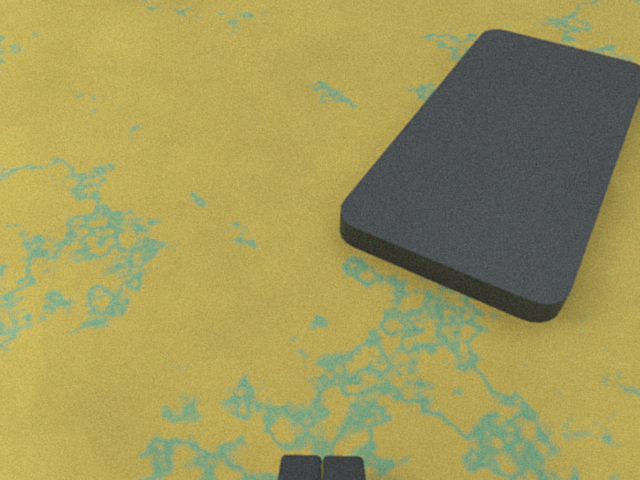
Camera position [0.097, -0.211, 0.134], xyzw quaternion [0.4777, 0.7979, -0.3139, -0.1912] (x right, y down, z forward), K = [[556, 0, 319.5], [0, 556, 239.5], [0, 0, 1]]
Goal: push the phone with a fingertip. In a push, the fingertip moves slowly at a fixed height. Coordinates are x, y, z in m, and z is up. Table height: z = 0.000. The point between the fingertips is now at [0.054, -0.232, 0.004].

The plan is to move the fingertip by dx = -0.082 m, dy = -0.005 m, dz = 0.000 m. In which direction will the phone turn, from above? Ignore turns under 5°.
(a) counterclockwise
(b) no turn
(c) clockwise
b
